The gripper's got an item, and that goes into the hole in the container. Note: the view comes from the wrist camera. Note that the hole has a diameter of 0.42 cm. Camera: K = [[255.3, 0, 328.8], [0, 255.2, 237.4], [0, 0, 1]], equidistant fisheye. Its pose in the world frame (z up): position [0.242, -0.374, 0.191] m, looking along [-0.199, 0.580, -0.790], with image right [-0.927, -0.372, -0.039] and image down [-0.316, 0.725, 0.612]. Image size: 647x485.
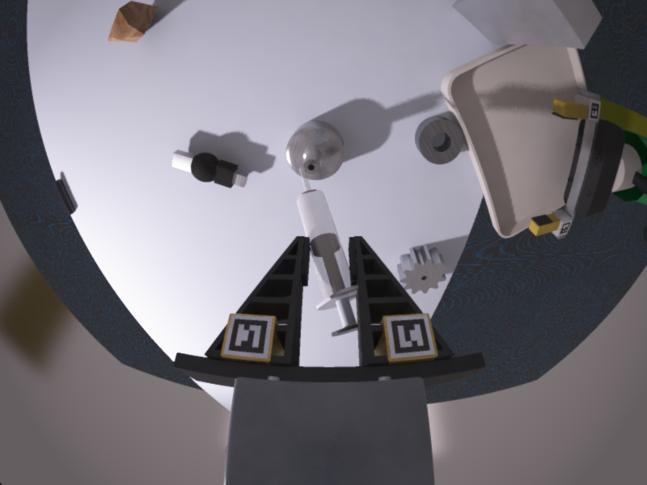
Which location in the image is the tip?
(301, 168)
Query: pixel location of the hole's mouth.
(311, 167)
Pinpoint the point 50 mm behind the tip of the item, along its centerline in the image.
(323, 239)
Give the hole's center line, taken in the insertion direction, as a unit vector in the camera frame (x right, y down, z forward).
[0.04, -0.61, 0.79]
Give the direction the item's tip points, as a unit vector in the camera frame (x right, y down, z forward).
[-0.28, -0.86, 0.42]
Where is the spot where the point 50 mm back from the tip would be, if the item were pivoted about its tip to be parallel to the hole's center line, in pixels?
(286, 211)
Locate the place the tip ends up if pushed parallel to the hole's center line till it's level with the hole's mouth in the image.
(302, 166)
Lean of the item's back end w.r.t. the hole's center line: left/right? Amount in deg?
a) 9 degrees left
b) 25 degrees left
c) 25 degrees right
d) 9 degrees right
c
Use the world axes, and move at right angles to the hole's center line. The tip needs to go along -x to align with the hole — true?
Yes
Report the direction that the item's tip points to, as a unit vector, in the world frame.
[0.45, -0.28, -0.85]
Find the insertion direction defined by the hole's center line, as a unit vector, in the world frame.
[0.00, 0.00, -1.00]
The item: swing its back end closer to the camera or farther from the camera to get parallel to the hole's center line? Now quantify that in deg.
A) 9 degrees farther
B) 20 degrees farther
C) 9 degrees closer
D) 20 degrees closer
D
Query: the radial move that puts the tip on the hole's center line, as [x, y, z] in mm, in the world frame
[-5.4, -1.3, 0.0]
